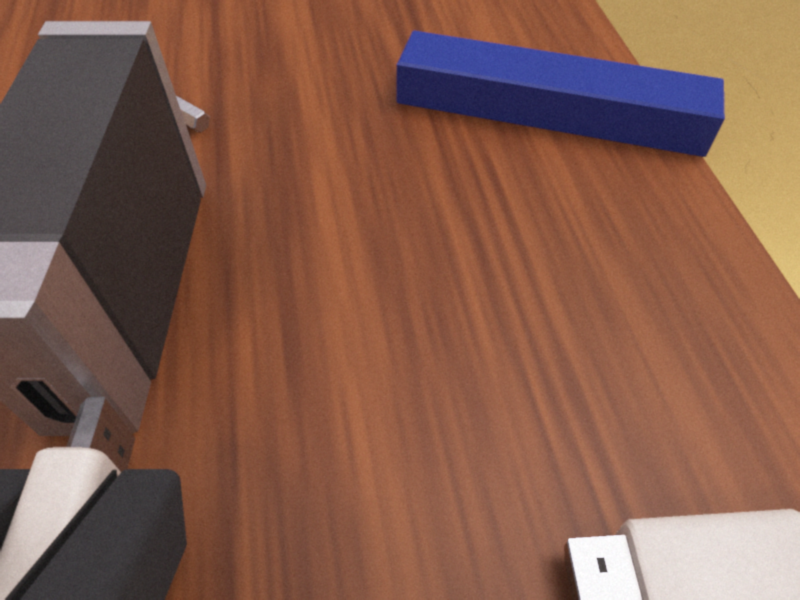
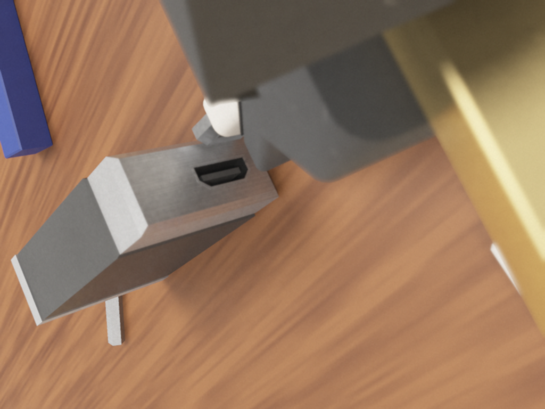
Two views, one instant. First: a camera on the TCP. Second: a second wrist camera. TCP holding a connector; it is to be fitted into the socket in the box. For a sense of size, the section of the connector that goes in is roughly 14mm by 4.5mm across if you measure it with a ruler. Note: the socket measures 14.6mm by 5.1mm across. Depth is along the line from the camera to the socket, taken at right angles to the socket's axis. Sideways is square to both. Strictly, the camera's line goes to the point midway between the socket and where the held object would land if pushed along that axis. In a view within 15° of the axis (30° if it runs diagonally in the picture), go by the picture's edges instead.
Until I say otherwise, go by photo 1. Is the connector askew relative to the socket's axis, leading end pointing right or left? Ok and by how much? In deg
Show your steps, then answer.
Leading end at (107, 417)
10 mm back along its center line: (88, 478)
If it were straight, that would be at (89, 479)
The difference has a component of 0.9 px left
At about 7.2 px/mm, that's 0.9 / 7.2 = 0.1 mm
Its rear end leans asin(0.1 / 10) = 1° that way, so its leading end points right
Answer: 1° right
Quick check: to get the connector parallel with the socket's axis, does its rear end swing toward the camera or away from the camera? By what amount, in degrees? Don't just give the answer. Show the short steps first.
If it were straight, the connector would be seen about 67° from end-on
It's seen about 65° from end-on
Its rear end leans 67 - 65 = 2° toward the camera, so its leading end points away from the camera
Answer: 2° away
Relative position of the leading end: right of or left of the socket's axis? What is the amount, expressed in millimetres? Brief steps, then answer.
Leading end at (107, 417), socket at (47, 402)
Gap along the axis ≈ 1.3 mm
Pushed straight in, it lands at (109, 410)
Its miss has a component of 61.9 px right
Scale that way ≈ 6.9 px/mm
Offset = 61.9 / 6.9 = 9.0 mm
Answer: 9.0 mm right
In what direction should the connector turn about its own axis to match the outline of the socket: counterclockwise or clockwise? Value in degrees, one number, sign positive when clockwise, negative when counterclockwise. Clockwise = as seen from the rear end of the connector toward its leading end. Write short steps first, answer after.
Across its leading end, its midline runs from (93, 417) to (121, 417)
Matched to the socket, that would run from (93, 417) to (121, 417)
So it's rolled about 0°
Answer: 0
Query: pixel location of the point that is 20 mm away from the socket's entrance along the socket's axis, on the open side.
(0, 533)
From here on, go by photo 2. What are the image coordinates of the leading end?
(219, 133)
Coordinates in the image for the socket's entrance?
(223, 172)
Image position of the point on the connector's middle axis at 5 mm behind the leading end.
(231, 123)
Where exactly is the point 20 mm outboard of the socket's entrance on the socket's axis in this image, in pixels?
(276, 128)
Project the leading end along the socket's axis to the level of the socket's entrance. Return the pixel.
(216, 136)
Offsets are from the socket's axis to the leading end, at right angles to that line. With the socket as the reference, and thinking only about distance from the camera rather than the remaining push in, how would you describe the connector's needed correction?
Closer to the camera
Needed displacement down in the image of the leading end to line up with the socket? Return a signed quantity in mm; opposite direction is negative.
7.1
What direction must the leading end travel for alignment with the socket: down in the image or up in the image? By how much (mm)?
7.1 mm down
